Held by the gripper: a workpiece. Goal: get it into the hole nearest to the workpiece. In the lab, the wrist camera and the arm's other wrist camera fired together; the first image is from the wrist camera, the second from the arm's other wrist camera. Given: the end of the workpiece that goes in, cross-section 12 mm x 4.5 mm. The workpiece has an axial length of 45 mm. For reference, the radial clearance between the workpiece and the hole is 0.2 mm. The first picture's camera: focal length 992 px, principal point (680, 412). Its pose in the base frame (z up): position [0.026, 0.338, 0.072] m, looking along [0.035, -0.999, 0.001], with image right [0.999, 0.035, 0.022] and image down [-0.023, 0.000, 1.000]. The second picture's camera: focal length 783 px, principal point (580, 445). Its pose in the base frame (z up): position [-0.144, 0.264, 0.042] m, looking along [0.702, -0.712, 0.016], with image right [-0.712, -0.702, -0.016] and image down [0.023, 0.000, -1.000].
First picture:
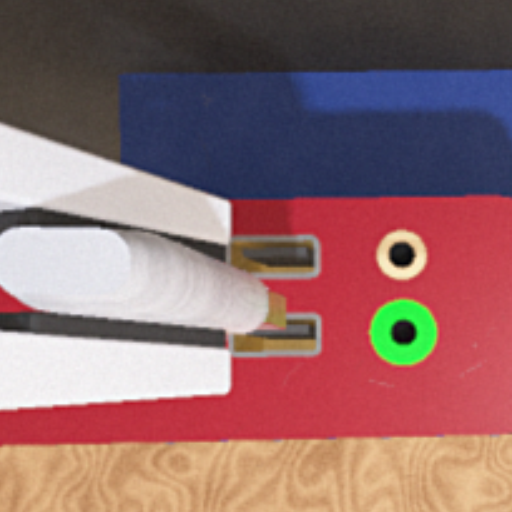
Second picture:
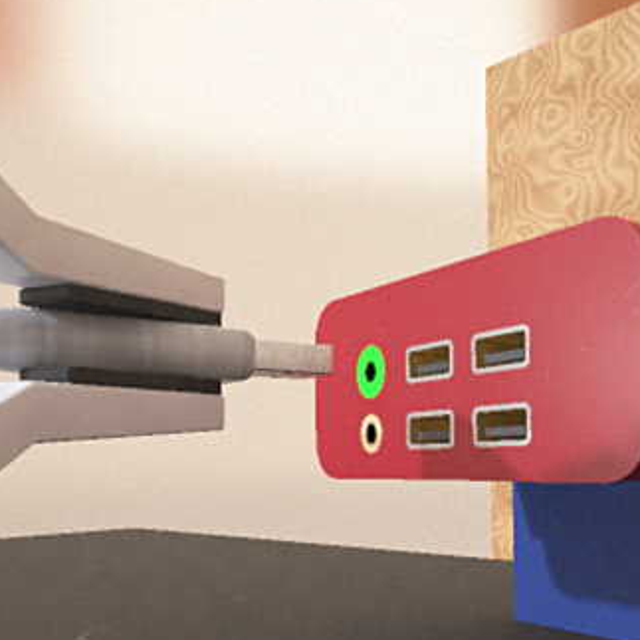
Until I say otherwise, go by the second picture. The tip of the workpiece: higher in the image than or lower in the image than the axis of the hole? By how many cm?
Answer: Lower, 0.18 cm
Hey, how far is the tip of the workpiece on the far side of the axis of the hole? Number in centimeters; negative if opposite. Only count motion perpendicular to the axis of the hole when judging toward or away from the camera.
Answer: 0.24
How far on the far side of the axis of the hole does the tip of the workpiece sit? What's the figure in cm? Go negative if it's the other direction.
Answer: 0.24
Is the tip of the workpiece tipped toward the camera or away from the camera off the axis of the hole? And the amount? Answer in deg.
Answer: Toward, 4°
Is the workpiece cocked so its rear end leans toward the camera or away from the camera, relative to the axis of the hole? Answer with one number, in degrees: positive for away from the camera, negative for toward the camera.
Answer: 4
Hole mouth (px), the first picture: (274, 335)
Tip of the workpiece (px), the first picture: (239, 312)
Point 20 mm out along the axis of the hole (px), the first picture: (217, 323)
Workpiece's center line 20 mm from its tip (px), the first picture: (179, 295)
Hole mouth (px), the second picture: (428, 362)
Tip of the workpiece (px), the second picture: (317, 363)
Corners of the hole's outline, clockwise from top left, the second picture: (408, 351), (449, 343), (450, 373), (409, 379)
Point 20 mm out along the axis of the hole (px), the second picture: (321, 352)
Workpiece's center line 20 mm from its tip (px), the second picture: (181, 353)
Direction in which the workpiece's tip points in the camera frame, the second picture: [0.75, 0.00, 0.66]
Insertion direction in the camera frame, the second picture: [0.70, 0.00, 0.71]
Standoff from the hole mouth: 1.93 cm
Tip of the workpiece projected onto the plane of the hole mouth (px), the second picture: (420, 371)
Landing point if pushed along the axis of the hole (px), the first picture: (291, 325)
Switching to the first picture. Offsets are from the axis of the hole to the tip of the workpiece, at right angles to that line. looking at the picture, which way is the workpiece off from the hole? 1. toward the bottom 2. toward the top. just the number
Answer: 2
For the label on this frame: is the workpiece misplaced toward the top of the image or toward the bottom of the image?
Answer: Top
